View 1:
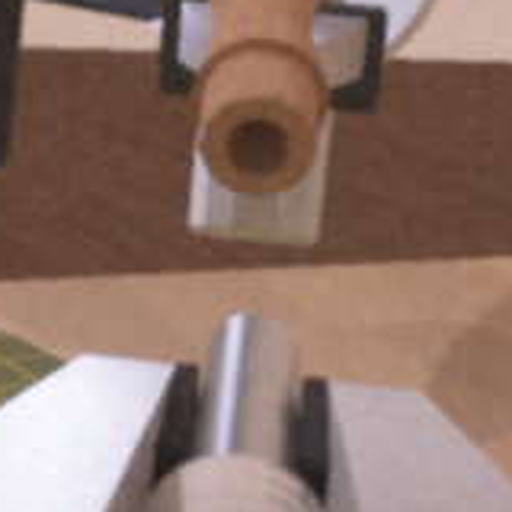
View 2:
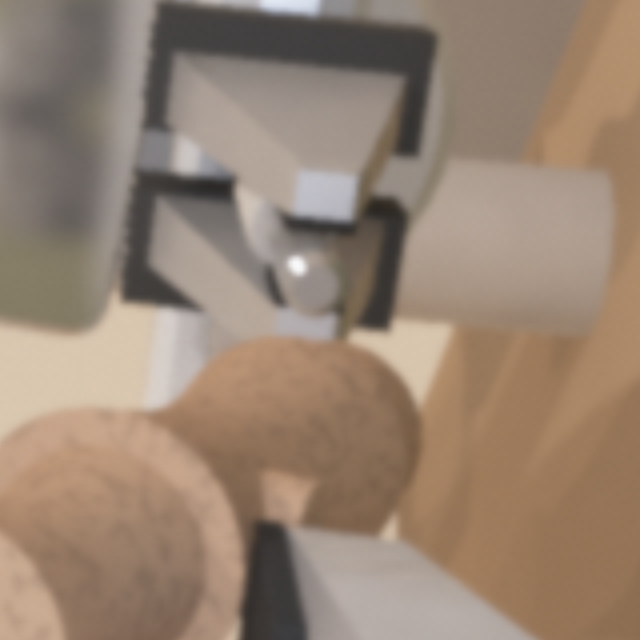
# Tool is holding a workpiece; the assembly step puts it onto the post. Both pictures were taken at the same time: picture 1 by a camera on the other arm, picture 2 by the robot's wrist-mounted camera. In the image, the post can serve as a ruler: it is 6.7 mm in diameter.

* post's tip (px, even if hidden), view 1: (253, 353)
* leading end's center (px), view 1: (257, 147)
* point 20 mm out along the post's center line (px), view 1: (260, 287)
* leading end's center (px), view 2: (330, 432)
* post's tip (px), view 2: (315, 287)
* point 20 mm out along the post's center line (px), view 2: (333, 329)
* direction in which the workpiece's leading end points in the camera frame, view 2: [0.45, -0.18, 0.88]
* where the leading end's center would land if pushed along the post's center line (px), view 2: (274, 263)
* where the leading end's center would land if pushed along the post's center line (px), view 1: (232, 292)
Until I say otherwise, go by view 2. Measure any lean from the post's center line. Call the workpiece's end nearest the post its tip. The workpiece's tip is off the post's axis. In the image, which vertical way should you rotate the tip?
Up
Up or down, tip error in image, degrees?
Down 4°
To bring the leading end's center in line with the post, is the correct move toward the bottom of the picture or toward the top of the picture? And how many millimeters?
2.4 mm down
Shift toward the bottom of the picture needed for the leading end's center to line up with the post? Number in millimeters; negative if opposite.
2.4
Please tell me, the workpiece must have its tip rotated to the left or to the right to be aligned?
To the left.
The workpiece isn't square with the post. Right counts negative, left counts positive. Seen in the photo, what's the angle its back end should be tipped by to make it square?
-22°
